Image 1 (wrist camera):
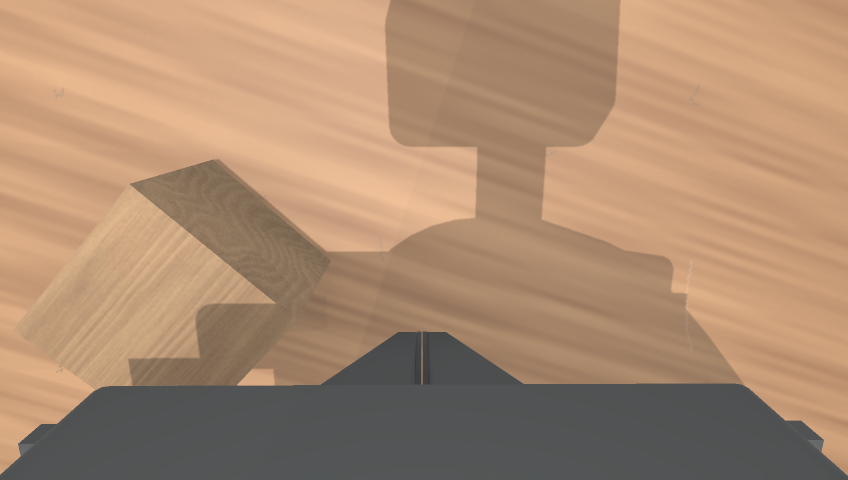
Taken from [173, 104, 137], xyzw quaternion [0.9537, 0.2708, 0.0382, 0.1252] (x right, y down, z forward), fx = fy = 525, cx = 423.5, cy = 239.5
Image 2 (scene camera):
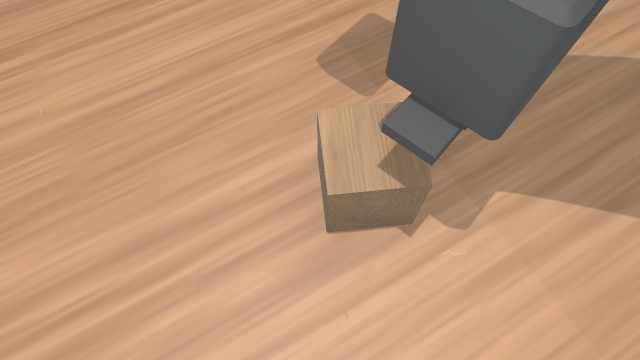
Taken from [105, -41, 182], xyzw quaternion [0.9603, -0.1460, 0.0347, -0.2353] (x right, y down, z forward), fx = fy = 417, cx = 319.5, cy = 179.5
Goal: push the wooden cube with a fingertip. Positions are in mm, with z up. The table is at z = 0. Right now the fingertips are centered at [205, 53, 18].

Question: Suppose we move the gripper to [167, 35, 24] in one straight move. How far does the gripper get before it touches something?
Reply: About 21 mm

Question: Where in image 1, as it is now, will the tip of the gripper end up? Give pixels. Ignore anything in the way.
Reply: [242, 343]
